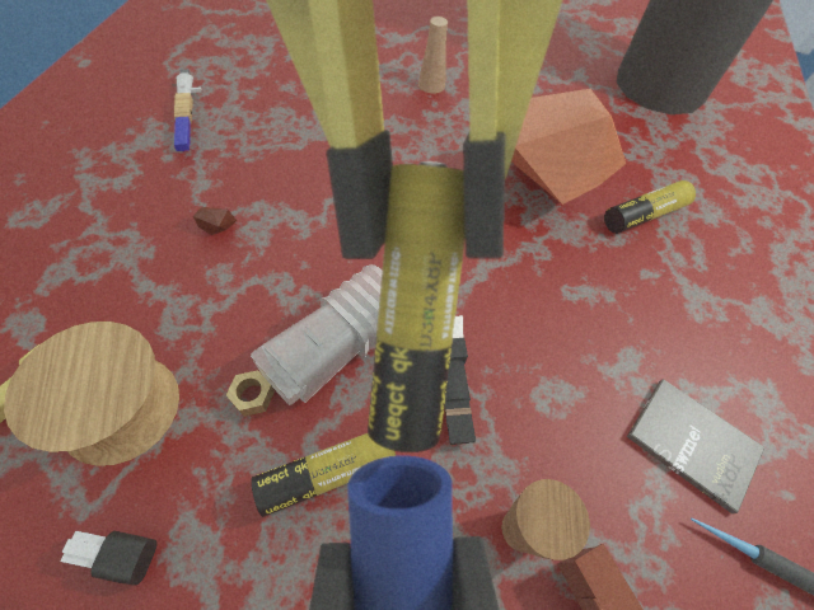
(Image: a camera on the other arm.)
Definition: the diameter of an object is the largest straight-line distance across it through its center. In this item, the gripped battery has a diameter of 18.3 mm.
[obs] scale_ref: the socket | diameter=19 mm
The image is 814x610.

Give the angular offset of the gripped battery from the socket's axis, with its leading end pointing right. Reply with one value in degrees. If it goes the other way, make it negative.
-7
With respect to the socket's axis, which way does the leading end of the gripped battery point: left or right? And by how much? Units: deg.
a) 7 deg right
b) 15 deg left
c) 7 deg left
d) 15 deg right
c
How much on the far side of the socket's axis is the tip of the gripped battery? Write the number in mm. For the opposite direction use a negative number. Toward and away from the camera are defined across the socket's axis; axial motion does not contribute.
4.7
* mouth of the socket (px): (399, 482)
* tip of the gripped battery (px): (403, 434)
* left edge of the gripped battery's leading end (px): (367, 432)
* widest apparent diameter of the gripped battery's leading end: 72 px
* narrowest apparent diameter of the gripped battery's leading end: 34 px
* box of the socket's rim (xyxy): [361, 462, 438, 506]
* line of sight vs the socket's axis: 57 deg
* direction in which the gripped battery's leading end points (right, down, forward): [-0.10, 0.97, 0.20]
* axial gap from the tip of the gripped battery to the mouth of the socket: 10.3 mm
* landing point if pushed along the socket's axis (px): (404, 471)
